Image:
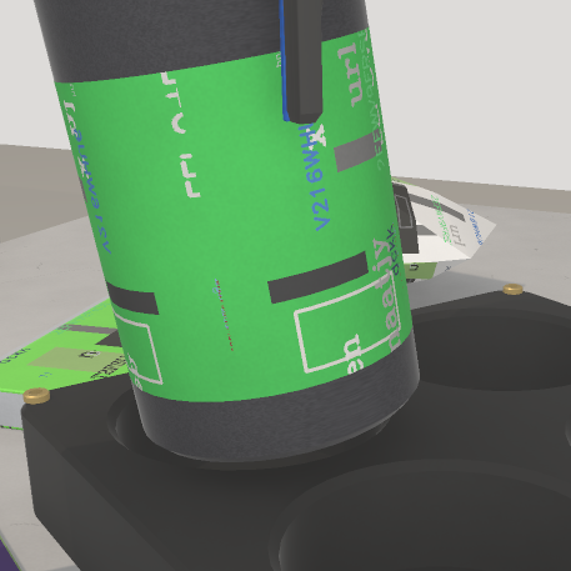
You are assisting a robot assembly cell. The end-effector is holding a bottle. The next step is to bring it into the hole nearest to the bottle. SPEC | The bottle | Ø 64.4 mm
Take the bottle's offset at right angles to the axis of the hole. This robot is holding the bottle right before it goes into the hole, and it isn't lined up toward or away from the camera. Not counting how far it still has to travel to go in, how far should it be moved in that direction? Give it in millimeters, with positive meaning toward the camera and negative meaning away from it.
-17 mm

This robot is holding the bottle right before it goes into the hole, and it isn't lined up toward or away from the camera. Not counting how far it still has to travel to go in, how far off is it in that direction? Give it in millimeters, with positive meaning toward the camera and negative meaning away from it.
+17 mm

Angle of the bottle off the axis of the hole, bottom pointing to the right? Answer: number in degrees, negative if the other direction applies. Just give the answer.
9

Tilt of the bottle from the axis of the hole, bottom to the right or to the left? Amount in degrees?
right, 9°

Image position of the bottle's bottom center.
x=283, y=400

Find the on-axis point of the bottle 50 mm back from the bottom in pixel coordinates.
x=240, y=188

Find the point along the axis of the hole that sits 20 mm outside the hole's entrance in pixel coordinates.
x=247, y=330

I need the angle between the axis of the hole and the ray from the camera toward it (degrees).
67°

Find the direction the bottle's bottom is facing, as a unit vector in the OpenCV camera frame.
[0.16, 0.92, 0.37]

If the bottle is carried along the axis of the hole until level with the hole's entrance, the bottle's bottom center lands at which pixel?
x=284, y=433

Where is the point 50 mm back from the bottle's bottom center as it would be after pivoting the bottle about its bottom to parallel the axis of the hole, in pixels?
x=275, y=185

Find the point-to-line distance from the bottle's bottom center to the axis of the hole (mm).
18 mm
